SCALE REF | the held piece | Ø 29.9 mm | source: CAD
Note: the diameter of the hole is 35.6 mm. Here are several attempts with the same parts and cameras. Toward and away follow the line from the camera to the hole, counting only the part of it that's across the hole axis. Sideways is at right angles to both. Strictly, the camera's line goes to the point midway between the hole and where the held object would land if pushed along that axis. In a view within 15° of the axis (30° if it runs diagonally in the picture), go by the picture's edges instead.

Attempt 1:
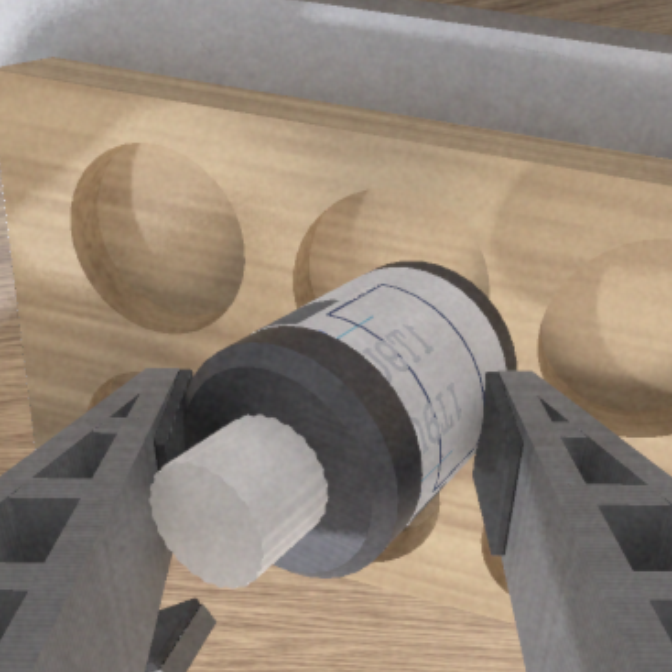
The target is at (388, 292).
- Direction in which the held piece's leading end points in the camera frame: [0.54, -0.45, 0.71]

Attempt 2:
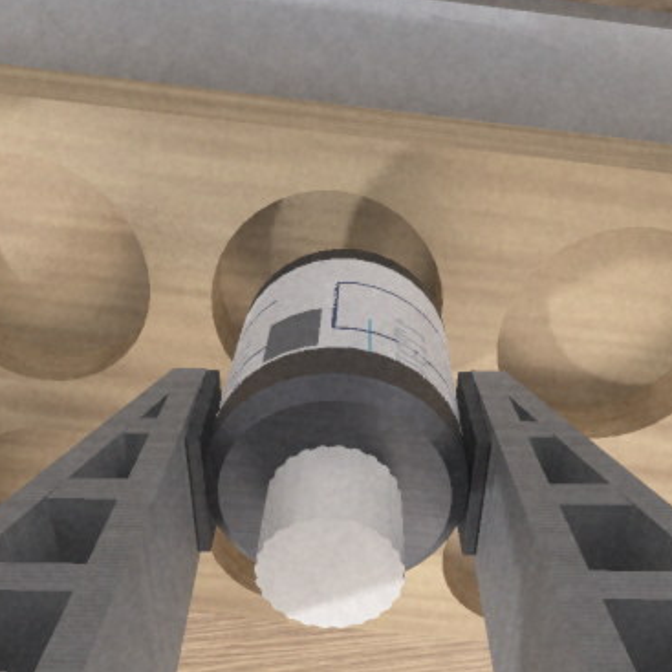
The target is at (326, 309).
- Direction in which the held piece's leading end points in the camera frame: [0.05, -0.60, 0.80]

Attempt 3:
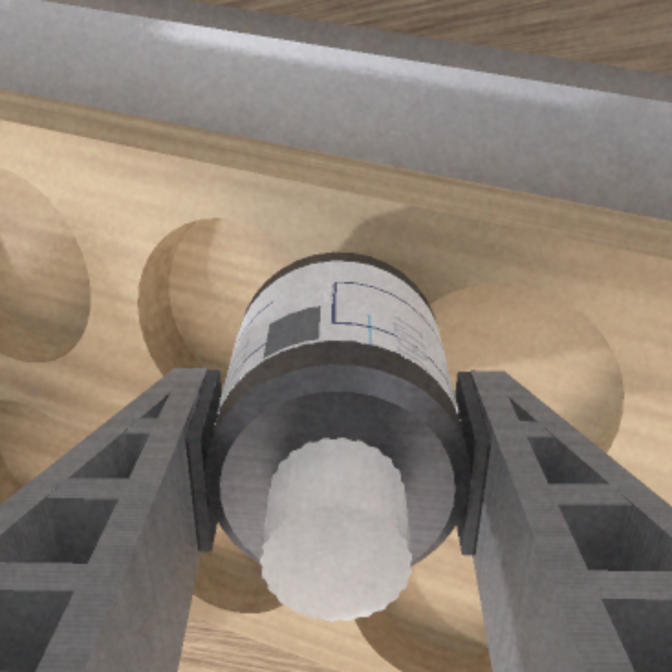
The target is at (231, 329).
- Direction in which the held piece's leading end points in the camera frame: [0.03, -0.57, 0.82]

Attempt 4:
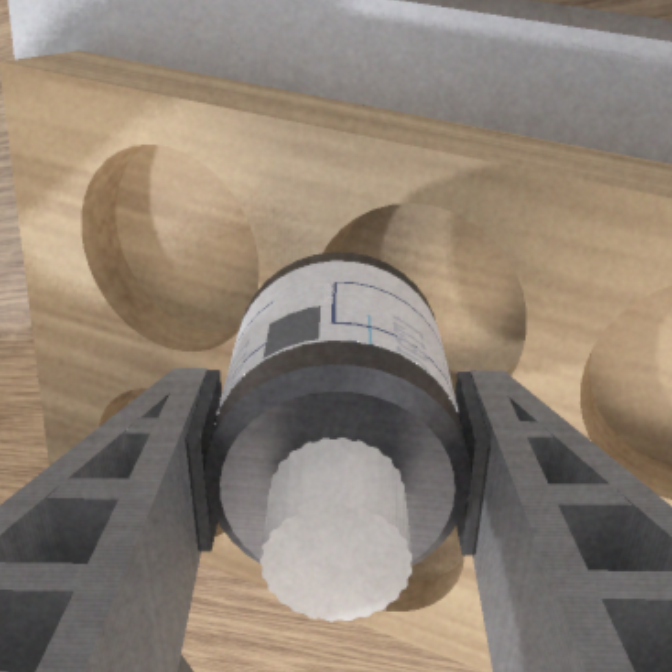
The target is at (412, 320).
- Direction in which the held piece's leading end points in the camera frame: [0.03, -0.57, 0.82]

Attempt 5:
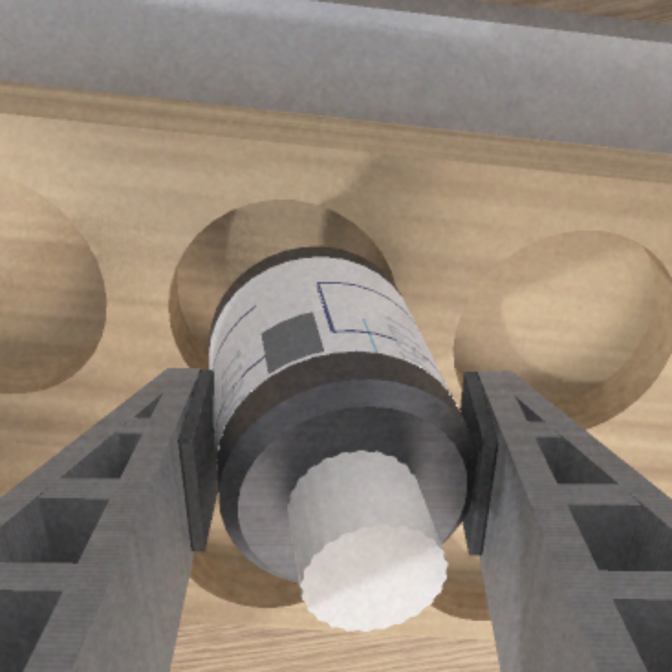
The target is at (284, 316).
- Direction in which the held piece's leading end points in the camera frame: [-0.14, -0.62, 0.77]

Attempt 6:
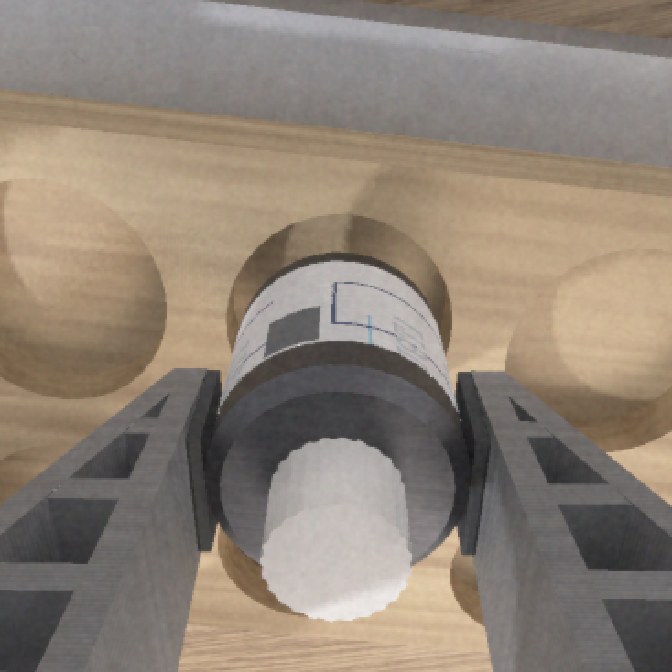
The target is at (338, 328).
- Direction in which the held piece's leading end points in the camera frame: [0.03, -0.57, 0.82]

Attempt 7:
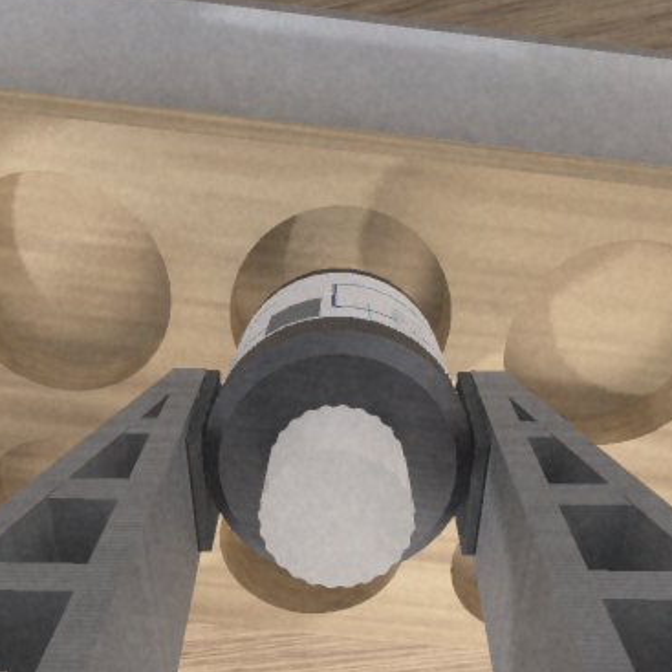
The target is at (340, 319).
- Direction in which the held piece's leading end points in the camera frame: [0.03, -0.43, 0.90]
